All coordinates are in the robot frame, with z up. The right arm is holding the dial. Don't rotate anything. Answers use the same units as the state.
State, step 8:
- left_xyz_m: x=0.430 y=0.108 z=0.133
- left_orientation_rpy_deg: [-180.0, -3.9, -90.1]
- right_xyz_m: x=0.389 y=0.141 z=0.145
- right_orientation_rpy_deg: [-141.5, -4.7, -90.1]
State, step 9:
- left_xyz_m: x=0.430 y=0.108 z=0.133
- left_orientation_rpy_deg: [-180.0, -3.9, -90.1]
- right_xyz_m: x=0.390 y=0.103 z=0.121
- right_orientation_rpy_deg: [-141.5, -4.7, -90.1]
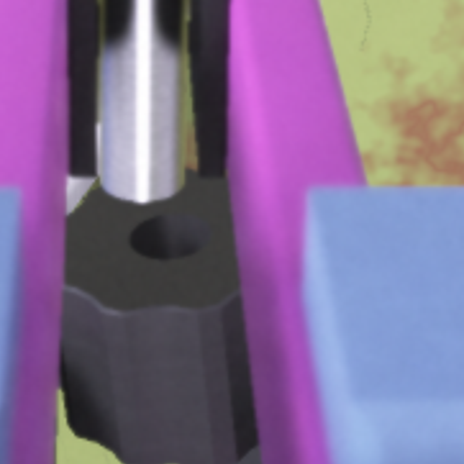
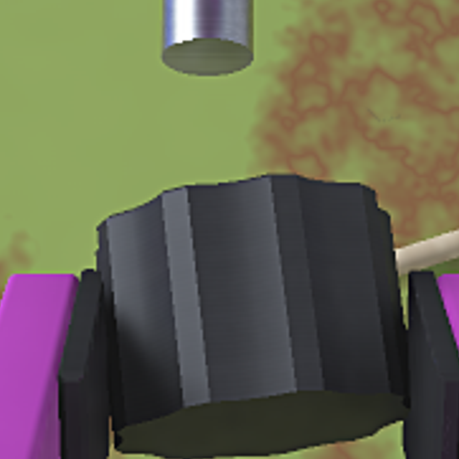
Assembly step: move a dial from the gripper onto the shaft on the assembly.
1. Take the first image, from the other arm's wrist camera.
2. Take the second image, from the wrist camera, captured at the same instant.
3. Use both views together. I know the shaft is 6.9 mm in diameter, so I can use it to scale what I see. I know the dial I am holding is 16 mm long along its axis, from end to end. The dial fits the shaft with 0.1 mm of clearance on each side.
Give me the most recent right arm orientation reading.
[-141.5, -4.7, -90.1]
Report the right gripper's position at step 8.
x=0.389 y=0.141 z=0.145
